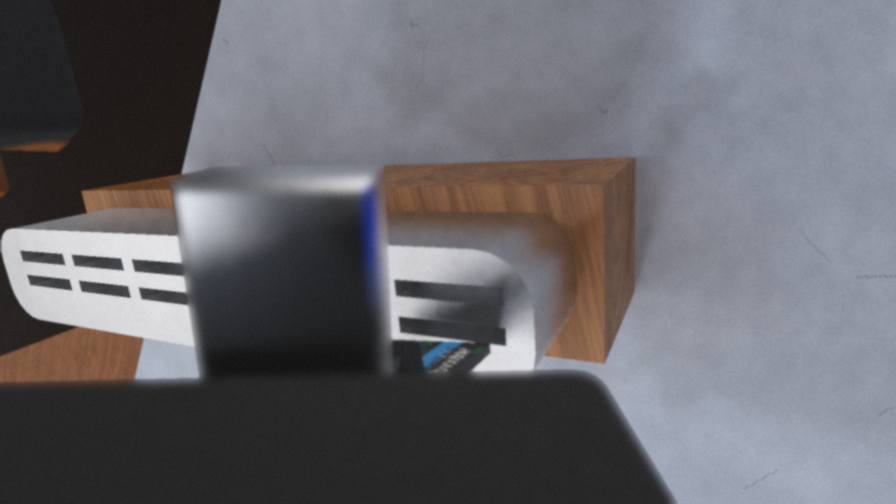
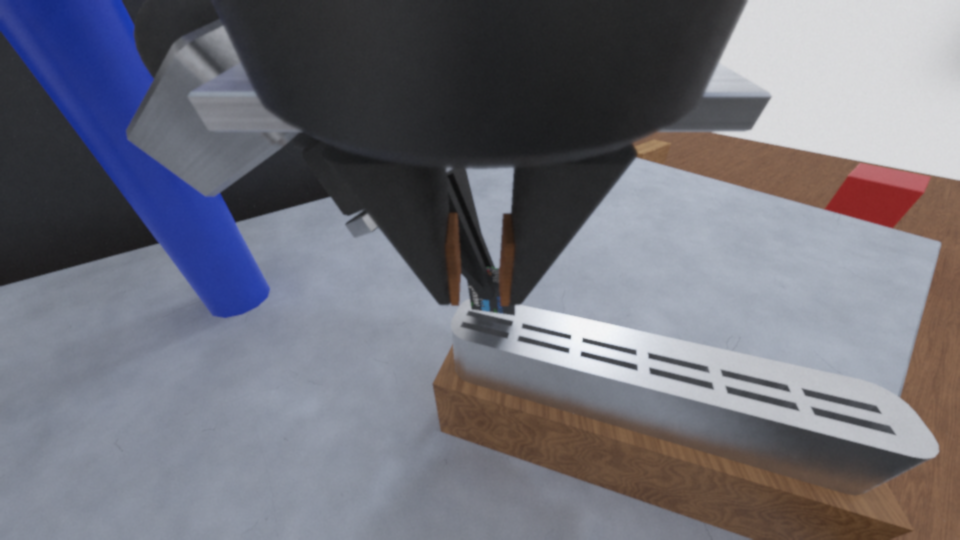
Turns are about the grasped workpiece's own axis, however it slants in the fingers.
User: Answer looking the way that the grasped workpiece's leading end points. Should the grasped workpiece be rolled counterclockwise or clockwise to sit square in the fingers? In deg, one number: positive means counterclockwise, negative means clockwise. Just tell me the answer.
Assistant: -8
